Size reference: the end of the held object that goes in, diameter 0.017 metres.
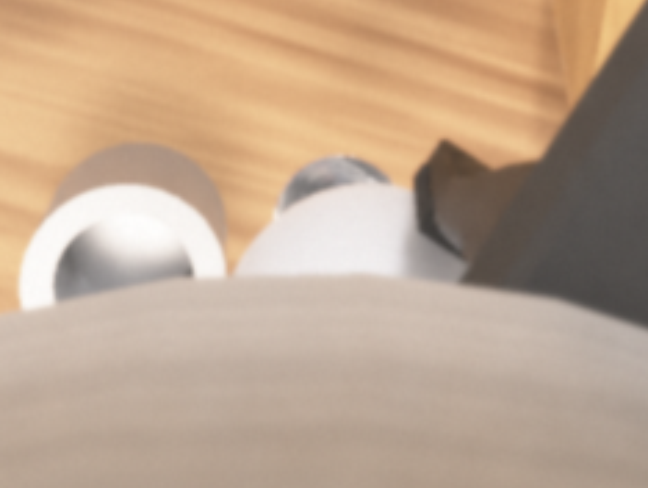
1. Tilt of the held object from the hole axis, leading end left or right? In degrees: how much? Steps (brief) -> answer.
Leading end at [338, 216]
10 mm back along its center line: [345, 244]
If it were straight, that would be at [345, 244]
The difference has a component of 0.0 px left
At about 8.3 px/mm, that's 0.0 / 8.3 = 0.0 mm
Its tail end leans asin(0.0 / 10) = 0° that way
Final answer: 0 deg
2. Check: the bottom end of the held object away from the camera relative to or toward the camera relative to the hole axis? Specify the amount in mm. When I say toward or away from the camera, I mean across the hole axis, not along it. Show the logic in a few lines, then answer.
Leading end at [338, 216], hole at [124, 284]
Gap along the axis ≈ 6.7 mm
Pushed straight in, it lands at [333, 199]
Its miss has a component of 79.9 px toward the camera
Scale that way ≈ 7.36 px/mm
Offset = 79.9 / 7.36 = 10.9 mm
Final answer: Toward, 10.9 mm
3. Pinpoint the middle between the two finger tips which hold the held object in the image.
[358, 319]
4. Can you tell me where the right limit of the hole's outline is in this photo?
[195, 281]
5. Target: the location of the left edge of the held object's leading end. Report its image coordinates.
[278, 217]
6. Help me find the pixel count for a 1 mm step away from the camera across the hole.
7.4
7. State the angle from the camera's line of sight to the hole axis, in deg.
23 deg
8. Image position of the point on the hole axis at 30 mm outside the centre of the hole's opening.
[97, 395]
